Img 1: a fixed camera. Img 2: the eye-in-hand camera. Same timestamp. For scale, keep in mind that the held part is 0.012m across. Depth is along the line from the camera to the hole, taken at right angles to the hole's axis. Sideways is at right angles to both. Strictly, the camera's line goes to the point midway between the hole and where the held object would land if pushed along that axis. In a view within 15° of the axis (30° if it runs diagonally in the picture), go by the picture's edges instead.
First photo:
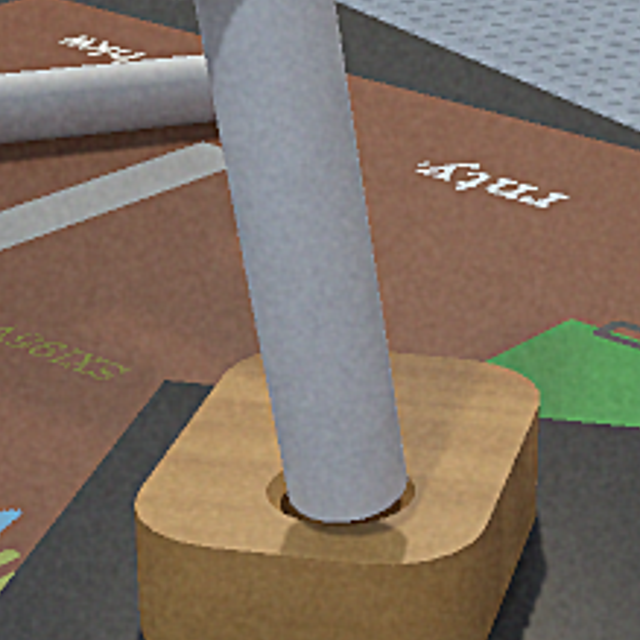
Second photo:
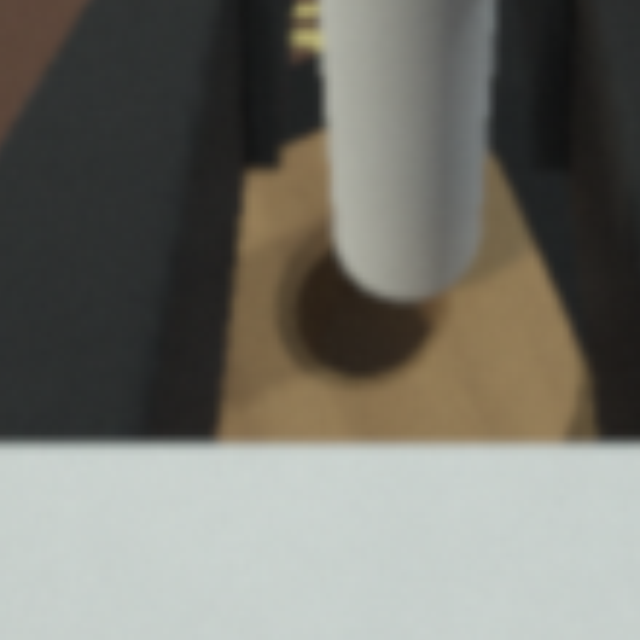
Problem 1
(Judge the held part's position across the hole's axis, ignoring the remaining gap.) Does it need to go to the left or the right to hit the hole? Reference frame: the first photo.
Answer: left
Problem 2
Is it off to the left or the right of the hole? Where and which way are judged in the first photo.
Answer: right
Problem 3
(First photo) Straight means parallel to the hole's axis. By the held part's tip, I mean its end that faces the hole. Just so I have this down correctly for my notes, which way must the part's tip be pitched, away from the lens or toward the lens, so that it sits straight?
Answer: Toward
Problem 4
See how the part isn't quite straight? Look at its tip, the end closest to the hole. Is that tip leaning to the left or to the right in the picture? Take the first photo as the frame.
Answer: Right
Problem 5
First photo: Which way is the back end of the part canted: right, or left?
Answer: It's canted left.
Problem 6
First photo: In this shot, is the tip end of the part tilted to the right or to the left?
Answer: It's tilted to the right.
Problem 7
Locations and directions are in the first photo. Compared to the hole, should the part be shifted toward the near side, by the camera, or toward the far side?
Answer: Toward the far side, 6.2 mm.
